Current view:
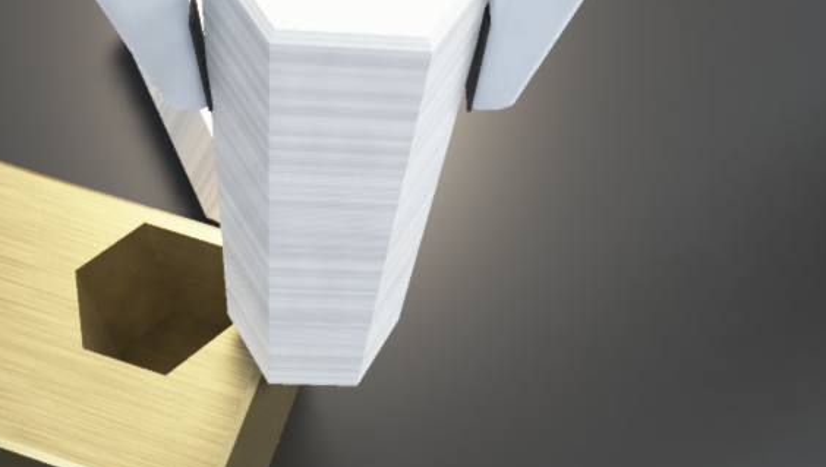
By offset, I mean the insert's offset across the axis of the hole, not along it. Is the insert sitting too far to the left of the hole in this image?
No
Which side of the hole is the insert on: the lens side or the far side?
the lens side
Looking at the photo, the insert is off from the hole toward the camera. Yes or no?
Yes
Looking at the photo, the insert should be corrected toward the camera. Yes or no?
No
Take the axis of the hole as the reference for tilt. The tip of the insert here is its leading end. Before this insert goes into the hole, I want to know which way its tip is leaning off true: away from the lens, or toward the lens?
Toward the lens
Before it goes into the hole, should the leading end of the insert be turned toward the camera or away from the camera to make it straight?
away
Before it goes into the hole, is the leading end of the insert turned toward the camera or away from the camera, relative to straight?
toward
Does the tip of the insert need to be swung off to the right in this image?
Yes.
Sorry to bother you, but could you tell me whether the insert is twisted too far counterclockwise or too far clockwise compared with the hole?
Counterclockwise
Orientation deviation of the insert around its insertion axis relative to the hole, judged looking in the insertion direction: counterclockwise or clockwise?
counterclockwise
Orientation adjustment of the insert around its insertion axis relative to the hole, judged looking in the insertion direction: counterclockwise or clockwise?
clockwise
